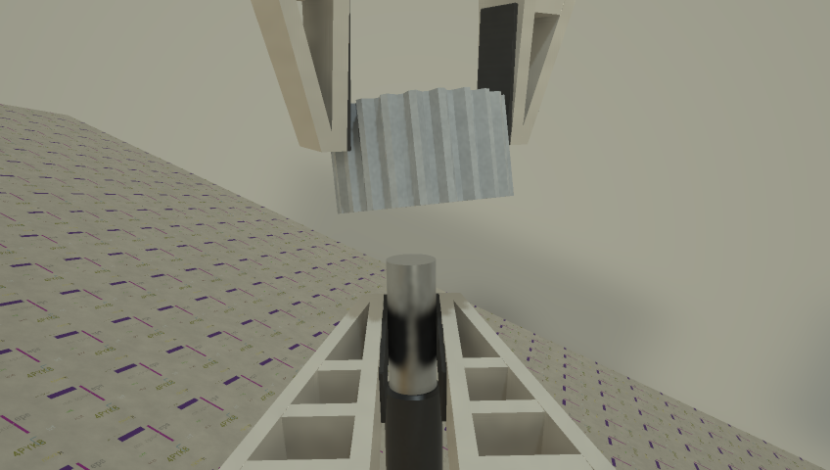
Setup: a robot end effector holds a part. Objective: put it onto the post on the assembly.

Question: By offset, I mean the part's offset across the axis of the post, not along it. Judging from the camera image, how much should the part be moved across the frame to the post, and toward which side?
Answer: 2.8 mm toward the left

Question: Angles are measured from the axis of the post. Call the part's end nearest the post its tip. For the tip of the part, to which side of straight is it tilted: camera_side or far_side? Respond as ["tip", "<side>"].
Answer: ["tip", "camera_side"]

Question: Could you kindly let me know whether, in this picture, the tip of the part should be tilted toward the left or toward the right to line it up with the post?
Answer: The tip should be tilted toward the left.

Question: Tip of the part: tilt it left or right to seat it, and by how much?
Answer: Left by 5.1°
